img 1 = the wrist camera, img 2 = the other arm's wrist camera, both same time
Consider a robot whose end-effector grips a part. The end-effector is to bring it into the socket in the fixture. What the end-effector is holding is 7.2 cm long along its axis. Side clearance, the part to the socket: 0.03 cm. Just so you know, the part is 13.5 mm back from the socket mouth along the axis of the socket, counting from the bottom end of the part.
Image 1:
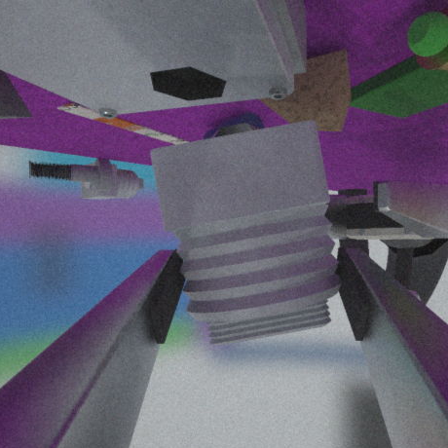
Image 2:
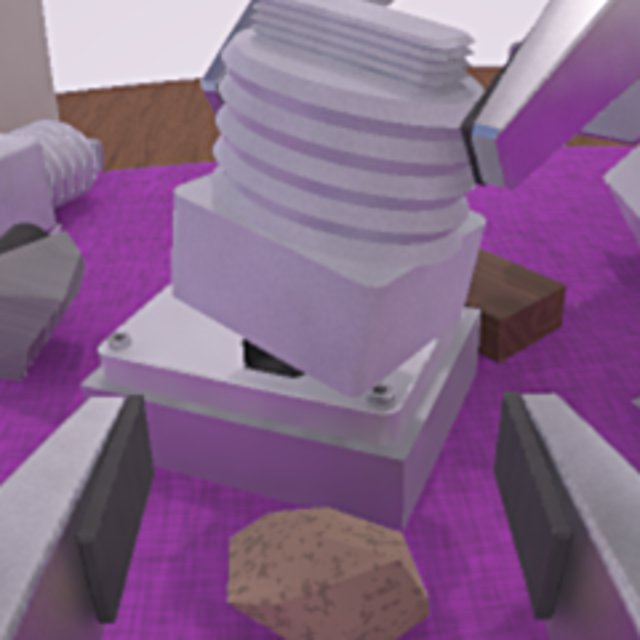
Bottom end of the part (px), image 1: x=235, y=132
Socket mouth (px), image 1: x=189, y=85
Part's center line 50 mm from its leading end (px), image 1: x=260, y=268
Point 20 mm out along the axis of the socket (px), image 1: x=190, y=145
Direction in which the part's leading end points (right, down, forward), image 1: [-0.18, -0.98, 0.01]
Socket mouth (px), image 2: x=289, y=349
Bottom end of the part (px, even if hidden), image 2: x=314, y=332
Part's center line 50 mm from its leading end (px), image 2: x=345, y=120
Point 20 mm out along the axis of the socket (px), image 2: x=284, y=276
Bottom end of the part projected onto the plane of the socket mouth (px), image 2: x=317, y=382
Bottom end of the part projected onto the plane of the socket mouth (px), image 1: x=234, y=94

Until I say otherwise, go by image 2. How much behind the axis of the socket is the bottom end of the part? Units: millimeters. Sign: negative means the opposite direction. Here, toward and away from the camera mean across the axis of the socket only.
-15

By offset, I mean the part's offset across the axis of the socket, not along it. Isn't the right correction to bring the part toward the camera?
No

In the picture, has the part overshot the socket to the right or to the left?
It has overshot to the right.

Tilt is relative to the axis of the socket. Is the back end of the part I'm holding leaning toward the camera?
Yes.

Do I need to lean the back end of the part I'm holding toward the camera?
No.

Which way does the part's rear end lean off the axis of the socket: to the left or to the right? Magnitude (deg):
Right, 9.1 degrees

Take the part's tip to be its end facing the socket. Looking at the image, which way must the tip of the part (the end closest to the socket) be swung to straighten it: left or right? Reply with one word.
right

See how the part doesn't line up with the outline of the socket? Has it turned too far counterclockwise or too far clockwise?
clockwise

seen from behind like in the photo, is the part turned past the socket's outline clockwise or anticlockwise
clockwise

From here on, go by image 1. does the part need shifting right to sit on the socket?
no

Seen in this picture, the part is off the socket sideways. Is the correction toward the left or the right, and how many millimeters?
Toward the left, 16 mm

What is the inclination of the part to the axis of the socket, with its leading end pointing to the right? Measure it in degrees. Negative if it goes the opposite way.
-9.2

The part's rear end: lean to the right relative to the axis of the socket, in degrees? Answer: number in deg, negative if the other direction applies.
9.2
